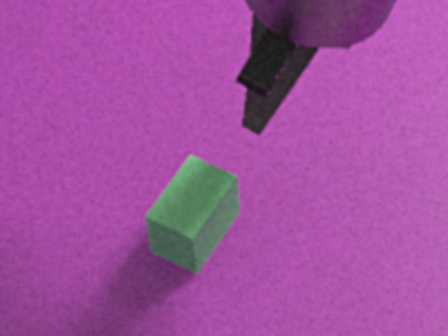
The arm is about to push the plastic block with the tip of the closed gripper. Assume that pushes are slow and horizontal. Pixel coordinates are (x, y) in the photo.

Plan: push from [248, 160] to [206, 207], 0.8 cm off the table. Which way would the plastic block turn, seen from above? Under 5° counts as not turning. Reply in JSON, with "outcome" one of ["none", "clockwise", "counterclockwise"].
{"outcome": "none"}
